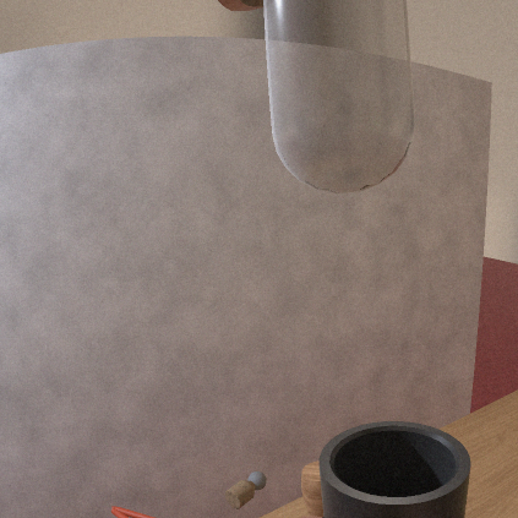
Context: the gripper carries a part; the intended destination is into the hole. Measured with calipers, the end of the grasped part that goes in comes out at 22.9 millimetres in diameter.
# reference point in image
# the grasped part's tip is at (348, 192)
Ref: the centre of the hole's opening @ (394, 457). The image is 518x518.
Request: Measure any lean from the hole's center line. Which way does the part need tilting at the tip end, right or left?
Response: Left
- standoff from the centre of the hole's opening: 48.1 mm
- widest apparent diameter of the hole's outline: 123 px
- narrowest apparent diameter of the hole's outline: 67 px
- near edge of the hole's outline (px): (397, 494)
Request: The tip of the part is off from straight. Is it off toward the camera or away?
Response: toward
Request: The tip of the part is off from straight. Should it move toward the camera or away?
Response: away
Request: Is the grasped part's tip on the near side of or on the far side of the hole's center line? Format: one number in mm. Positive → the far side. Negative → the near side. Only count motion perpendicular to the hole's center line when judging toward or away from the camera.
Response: +4.8
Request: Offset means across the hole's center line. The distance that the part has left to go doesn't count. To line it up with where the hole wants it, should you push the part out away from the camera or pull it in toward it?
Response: Pull in
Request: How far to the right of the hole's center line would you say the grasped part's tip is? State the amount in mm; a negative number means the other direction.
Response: -8.0
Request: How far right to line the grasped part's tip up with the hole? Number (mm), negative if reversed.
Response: +8.0
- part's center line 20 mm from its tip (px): (339, 77)
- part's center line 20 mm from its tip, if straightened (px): (348, 76)
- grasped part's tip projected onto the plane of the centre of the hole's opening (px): (353, 445)
